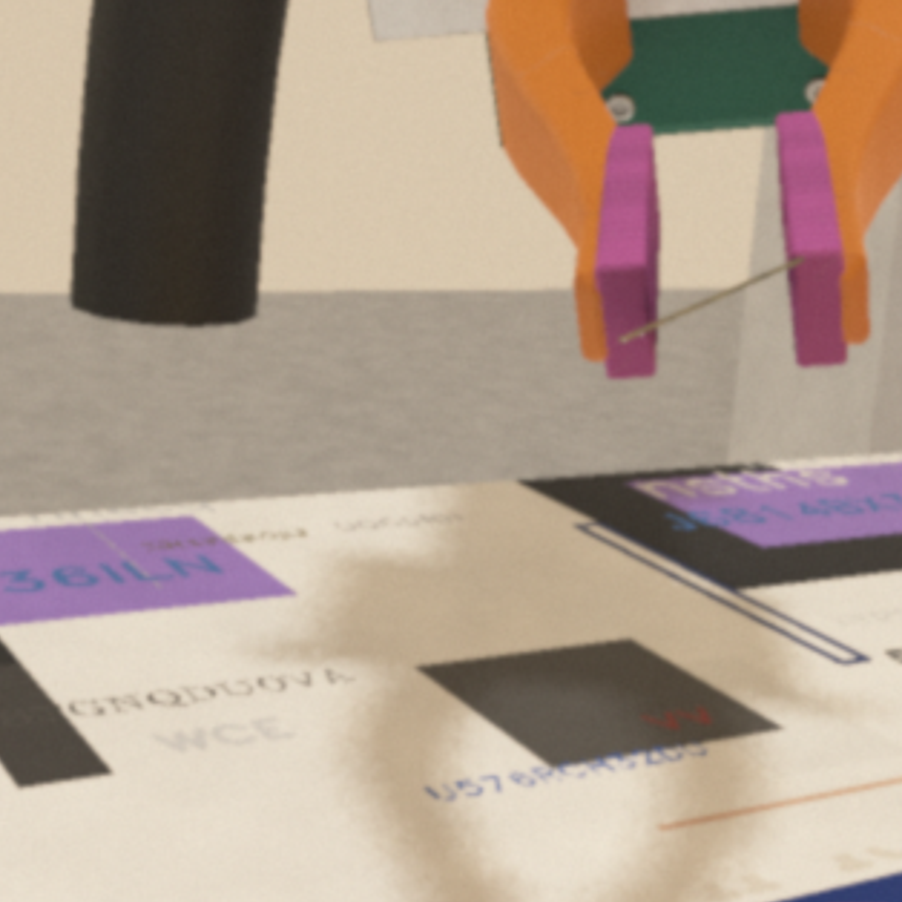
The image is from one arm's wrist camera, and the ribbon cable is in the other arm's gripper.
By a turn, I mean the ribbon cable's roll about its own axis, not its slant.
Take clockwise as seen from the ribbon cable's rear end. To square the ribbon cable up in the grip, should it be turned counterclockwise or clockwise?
counterclockwise
